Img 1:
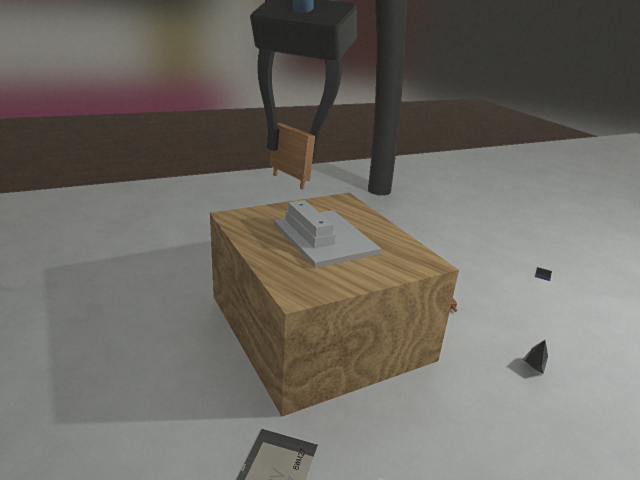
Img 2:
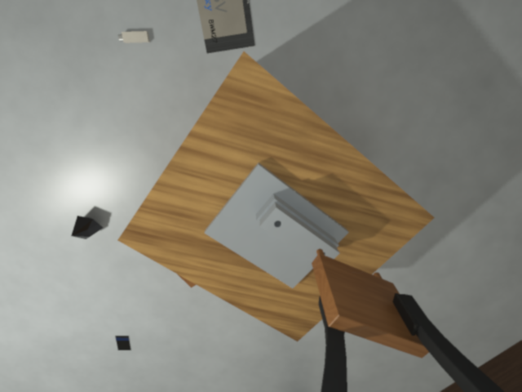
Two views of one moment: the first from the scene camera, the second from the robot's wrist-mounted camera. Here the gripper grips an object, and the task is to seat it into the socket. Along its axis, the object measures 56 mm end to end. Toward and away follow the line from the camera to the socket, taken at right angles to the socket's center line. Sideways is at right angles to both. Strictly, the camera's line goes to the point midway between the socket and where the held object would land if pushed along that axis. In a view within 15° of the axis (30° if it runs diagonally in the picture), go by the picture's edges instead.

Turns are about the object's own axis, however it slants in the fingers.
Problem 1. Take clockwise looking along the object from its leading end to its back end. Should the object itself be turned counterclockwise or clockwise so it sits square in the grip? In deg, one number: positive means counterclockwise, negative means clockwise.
-26.1

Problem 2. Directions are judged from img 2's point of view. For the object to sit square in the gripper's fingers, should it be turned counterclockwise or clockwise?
counterclockwise
